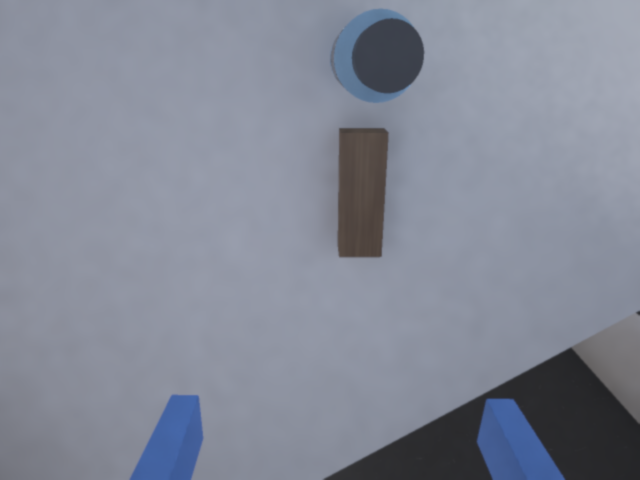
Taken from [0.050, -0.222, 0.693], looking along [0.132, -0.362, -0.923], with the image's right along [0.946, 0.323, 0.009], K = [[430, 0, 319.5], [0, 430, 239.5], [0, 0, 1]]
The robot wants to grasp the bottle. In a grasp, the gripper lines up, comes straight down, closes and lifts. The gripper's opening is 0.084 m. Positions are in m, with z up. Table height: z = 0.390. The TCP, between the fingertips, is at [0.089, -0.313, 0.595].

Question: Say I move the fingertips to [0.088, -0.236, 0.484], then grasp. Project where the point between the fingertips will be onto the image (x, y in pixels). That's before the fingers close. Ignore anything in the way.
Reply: [384, 120]

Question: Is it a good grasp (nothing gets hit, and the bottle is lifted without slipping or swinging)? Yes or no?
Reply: No
